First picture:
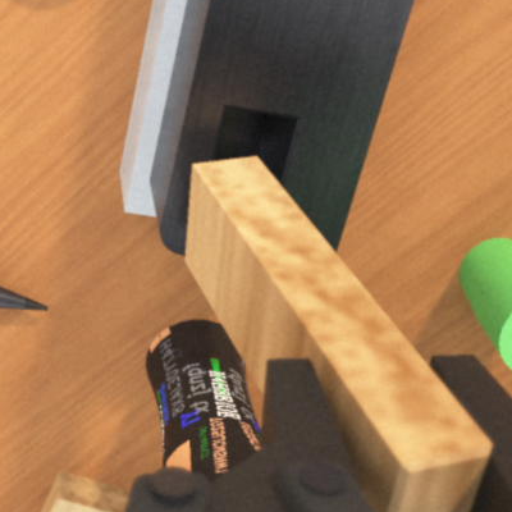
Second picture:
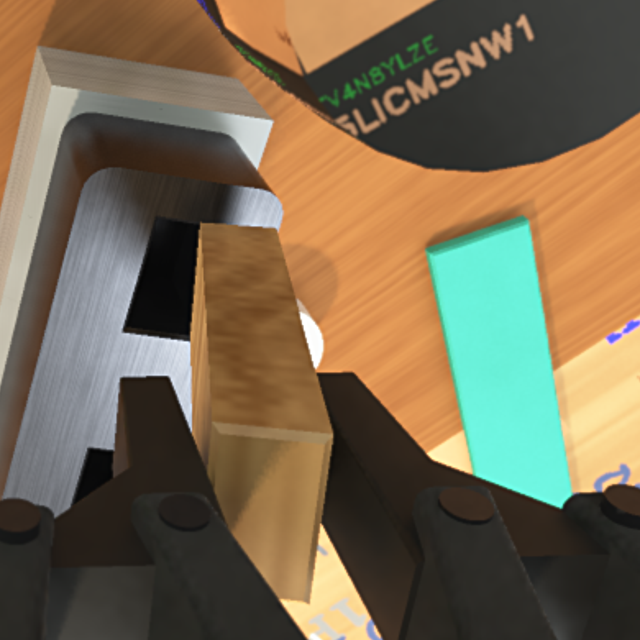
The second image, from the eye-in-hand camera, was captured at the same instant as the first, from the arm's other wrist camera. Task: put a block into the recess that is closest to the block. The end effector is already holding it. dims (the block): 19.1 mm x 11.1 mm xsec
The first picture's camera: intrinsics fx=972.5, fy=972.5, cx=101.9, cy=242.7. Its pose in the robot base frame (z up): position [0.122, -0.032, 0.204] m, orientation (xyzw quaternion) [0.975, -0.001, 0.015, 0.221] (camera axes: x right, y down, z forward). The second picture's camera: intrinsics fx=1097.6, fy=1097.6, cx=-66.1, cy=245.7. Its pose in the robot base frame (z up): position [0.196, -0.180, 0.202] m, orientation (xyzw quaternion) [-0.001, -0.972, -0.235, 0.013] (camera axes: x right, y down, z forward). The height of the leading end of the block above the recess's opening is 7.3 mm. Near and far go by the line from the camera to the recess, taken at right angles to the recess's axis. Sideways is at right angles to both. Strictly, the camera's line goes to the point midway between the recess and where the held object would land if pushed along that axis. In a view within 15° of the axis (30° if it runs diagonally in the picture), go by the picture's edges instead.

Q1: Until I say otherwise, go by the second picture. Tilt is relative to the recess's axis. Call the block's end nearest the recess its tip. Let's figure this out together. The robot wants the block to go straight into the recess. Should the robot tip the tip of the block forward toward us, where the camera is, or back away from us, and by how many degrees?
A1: Forward toward us, 14 degrees.
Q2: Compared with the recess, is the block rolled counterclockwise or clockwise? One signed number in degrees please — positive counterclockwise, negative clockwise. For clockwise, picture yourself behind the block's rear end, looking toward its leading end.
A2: +10
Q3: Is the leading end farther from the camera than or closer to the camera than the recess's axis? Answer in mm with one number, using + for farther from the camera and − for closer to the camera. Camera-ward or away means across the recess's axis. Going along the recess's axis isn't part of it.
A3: -0.3
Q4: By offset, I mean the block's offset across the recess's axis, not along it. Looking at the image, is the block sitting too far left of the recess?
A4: No
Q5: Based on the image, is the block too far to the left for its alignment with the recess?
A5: No
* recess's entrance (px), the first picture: (249, 170)
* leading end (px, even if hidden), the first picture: (218, 207)
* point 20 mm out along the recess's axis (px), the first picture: (270, 217)
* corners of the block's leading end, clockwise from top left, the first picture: (195, 165), (250, 158), (240, 247), (188, 254)
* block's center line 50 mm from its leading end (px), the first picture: (358, 411)
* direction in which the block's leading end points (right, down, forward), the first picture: [-0.26, -0.55, 0.80]
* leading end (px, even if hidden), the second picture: (231, 282)
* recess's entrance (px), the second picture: (179, 281)
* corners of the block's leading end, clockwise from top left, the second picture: (205, 226), (270, 230), (258, 337), (195, 332)
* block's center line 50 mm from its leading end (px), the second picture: (251, 434)
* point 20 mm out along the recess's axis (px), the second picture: (210, 348)
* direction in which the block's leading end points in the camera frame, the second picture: [0.21, -0.31, 0.93]
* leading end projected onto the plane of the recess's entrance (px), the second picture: (219, 260)
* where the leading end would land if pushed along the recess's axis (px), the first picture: (212, 191)
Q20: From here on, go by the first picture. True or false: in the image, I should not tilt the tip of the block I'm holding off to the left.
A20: True
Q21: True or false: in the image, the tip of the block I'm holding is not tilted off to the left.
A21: False
